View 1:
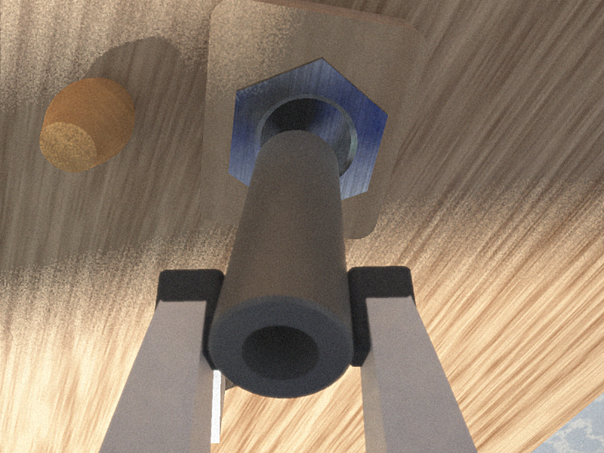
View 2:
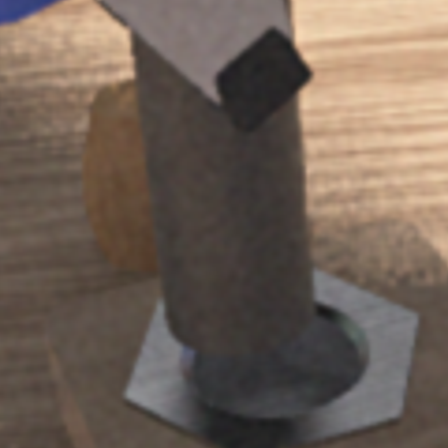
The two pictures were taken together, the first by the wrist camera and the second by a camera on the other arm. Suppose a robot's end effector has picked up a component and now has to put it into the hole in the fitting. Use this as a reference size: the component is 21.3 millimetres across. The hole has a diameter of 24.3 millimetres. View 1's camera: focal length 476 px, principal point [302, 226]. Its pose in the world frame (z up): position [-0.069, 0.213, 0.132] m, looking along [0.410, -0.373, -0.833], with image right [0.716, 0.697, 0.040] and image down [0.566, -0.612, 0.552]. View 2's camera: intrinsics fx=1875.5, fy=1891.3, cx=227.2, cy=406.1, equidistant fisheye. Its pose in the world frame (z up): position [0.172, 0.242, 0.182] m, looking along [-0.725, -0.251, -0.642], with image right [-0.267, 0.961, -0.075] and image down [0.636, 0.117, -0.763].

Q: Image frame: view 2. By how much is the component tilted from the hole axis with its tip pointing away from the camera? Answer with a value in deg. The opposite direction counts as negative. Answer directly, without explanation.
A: -4
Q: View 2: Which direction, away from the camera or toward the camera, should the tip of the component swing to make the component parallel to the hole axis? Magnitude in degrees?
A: 4 degrees away
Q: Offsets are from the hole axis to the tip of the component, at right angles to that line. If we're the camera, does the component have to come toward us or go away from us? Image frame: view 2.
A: toward us
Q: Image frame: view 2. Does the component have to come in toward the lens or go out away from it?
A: in
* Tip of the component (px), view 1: [296, 169]
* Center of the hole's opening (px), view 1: [305, 145]
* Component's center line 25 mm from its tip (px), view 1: [292, 221]
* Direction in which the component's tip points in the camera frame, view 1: [0.03, -0.53, 0.84]
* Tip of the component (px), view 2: [240, 313]
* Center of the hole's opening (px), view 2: [274, 354]
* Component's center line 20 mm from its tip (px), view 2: [227, 188]
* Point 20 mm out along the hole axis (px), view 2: [266, 239]
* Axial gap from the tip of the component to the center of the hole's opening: 7.3 mm
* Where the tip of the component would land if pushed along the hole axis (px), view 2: [244, 353]
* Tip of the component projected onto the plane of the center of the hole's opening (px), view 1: [295, 157]
